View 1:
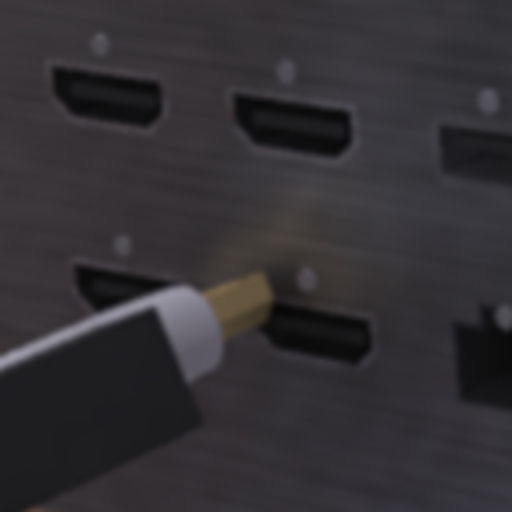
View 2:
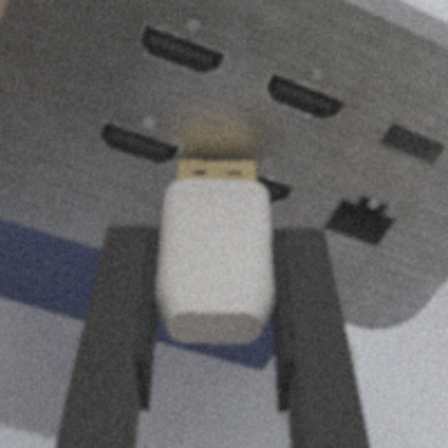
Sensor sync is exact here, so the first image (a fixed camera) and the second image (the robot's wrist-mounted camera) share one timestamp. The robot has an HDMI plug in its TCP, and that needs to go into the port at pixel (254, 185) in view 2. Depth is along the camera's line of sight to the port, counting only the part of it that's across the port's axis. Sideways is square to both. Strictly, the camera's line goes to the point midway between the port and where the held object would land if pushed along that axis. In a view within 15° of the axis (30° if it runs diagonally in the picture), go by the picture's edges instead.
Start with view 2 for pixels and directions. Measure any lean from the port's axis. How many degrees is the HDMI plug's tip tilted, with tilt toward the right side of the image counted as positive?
2°
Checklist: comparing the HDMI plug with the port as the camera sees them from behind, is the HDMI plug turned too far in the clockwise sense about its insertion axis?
No
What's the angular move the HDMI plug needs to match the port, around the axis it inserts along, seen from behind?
23 degrees clockwise
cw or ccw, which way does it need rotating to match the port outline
cw
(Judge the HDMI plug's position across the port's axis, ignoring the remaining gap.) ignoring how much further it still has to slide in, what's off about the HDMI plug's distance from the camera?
it's too close
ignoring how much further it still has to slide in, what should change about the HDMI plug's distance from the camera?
make it farther
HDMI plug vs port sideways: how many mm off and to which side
6.8 mm, left
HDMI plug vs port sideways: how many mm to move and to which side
6.8 mm, right
